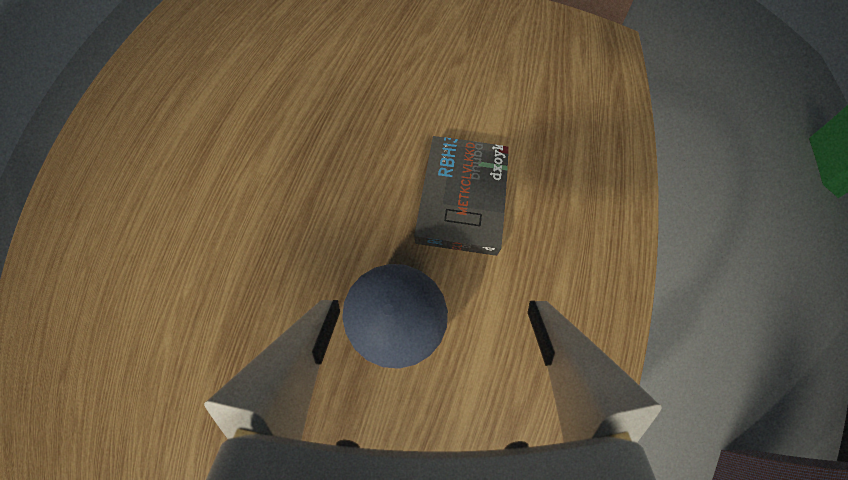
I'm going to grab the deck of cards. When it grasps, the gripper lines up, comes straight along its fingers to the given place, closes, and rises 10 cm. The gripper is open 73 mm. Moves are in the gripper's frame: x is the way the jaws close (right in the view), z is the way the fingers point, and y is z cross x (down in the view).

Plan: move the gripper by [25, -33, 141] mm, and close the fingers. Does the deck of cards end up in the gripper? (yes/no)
no

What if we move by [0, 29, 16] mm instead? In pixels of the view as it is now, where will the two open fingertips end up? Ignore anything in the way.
[356, 333] and [510, 334]
